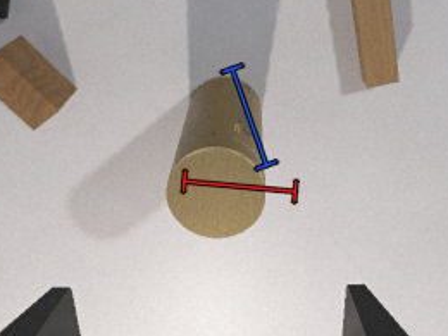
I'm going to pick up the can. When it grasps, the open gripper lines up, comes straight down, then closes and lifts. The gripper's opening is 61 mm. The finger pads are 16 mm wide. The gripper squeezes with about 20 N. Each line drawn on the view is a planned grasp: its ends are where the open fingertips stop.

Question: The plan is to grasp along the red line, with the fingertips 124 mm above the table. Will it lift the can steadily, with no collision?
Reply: No
